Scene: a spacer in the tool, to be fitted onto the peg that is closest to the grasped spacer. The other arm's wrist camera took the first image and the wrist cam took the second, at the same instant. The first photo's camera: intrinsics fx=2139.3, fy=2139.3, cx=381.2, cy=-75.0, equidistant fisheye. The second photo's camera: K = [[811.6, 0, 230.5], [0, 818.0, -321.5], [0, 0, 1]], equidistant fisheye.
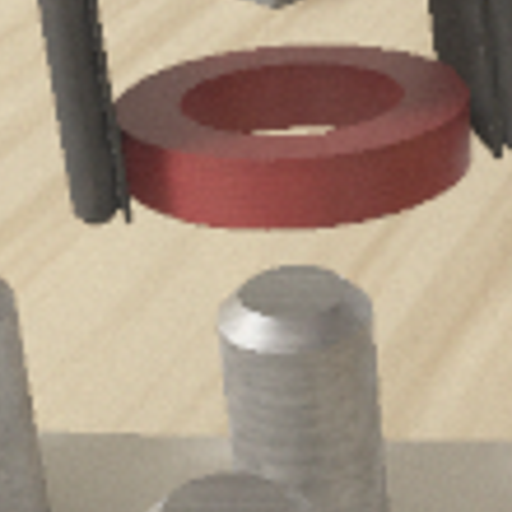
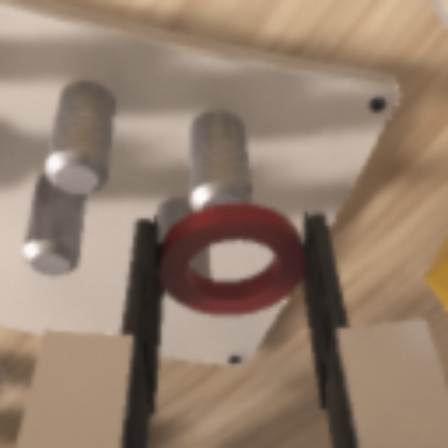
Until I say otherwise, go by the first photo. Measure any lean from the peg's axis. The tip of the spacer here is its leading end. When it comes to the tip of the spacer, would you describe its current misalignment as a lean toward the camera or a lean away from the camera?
Toward
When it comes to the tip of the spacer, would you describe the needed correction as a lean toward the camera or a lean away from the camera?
Away
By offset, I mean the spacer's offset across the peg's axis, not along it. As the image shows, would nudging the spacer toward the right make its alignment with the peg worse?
Yes
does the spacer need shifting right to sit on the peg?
no
